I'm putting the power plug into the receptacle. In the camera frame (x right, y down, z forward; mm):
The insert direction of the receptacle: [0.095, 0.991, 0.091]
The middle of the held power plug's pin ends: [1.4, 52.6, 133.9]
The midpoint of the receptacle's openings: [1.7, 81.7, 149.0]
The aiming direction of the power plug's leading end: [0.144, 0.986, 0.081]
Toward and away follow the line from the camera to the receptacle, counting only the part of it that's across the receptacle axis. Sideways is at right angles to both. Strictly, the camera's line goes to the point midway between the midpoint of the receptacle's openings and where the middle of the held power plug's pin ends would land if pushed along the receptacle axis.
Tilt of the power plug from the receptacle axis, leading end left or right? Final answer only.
right
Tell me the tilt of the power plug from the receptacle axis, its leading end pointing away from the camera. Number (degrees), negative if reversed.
-1
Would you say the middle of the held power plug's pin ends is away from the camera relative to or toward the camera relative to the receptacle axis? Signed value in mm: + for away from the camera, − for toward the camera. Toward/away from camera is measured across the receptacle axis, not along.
-12.4
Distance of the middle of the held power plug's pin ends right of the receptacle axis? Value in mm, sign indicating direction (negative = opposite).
2.0
